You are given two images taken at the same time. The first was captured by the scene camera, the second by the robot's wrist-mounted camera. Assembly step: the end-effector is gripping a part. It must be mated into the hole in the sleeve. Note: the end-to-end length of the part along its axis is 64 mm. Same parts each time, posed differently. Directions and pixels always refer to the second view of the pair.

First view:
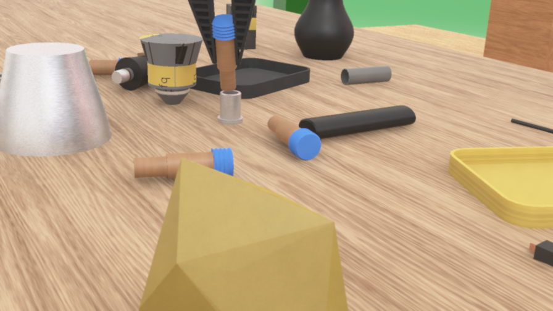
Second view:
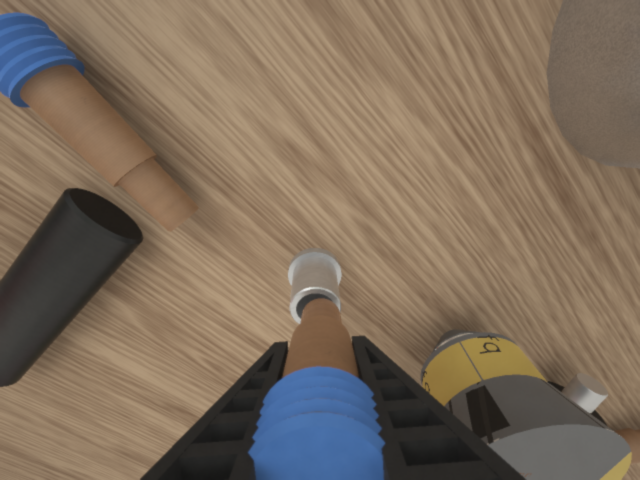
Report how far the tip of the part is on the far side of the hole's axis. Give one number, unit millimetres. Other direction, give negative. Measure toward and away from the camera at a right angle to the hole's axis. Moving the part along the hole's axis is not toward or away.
-0.1
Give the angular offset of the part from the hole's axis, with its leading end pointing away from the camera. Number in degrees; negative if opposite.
19
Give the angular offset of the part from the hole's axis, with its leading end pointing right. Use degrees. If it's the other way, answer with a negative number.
1
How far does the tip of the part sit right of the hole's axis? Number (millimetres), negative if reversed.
1.9

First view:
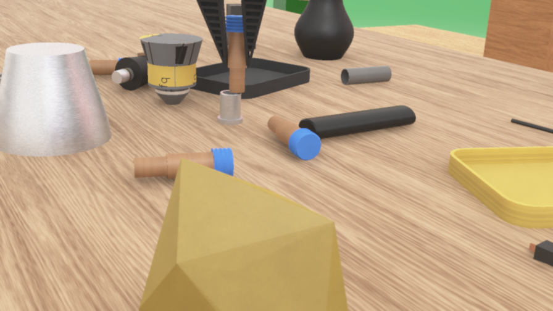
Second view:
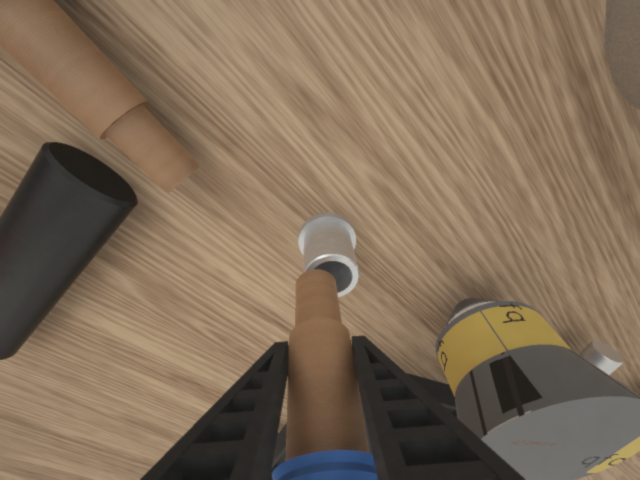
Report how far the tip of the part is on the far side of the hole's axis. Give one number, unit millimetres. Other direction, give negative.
1.4
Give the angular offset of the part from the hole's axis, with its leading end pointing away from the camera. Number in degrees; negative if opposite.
-5
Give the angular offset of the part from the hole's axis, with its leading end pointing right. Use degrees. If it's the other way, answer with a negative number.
-1
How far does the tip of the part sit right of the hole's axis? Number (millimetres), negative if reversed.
-5.3

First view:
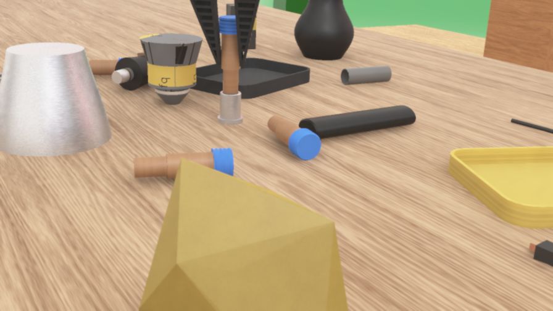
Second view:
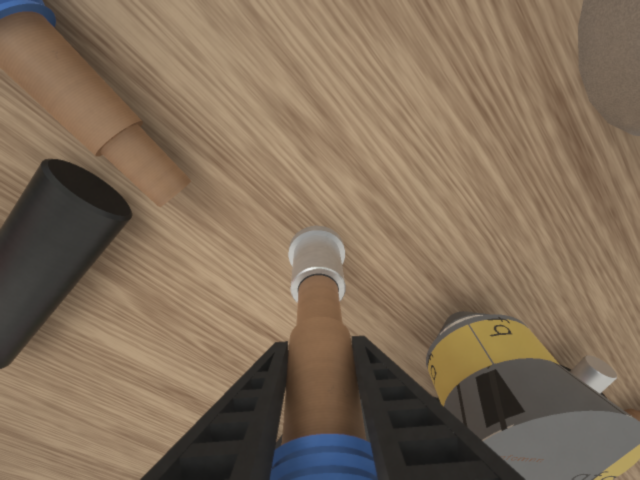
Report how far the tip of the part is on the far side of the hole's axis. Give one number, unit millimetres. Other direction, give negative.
0.0
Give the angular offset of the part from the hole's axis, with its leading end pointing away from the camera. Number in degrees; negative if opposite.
0
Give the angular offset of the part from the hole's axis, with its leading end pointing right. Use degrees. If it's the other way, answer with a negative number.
0
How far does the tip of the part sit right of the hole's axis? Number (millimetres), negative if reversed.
0.0
